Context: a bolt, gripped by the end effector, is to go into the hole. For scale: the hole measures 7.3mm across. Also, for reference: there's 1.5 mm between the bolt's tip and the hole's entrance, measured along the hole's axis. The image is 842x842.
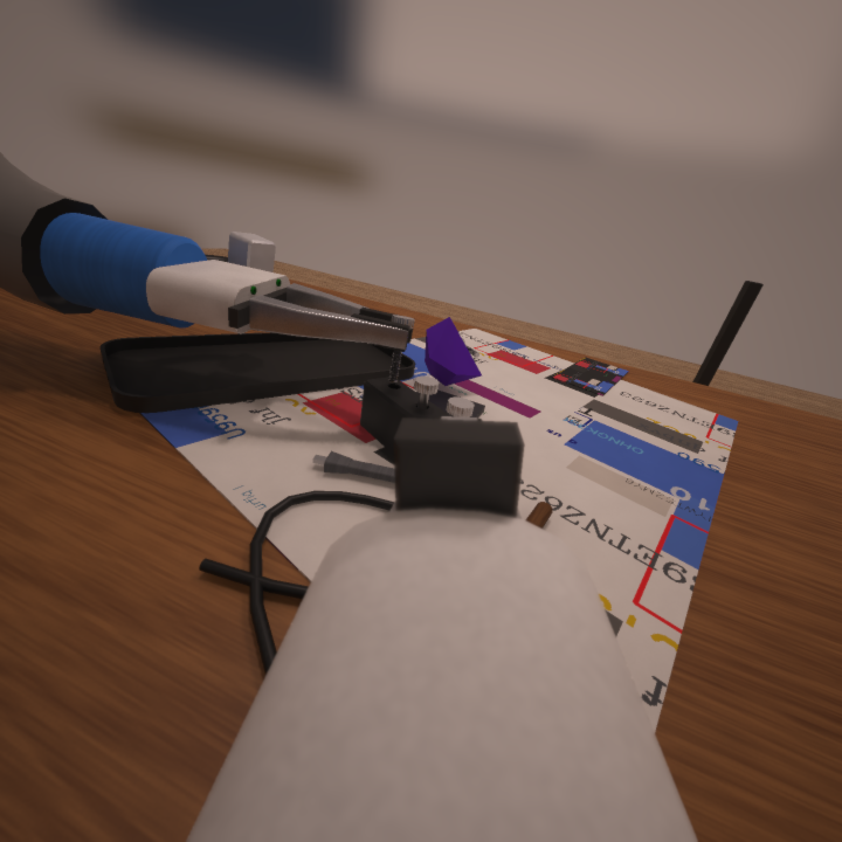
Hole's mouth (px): (394, 386)
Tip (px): (392, 381)
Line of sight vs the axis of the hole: 67°
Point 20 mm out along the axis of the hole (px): (398, 357)
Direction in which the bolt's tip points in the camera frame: [-0.18, 0.92, 0.35]
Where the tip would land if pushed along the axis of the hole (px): (392, 383)
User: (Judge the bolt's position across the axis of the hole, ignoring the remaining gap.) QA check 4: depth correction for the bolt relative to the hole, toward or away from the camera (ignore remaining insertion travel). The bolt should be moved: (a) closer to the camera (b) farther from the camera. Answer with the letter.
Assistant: a
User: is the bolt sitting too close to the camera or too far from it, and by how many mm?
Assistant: too far from the camera, 4 mm
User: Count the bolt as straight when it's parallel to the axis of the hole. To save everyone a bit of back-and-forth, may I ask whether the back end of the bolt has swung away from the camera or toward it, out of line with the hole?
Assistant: Away
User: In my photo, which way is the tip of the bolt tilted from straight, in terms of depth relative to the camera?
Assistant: Toward the camera
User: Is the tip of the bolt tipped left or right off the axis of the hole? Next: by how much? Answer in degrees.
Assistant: Left, 1°
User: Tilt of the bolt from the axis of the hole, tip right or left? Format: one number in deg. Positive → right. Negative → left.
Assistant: -1
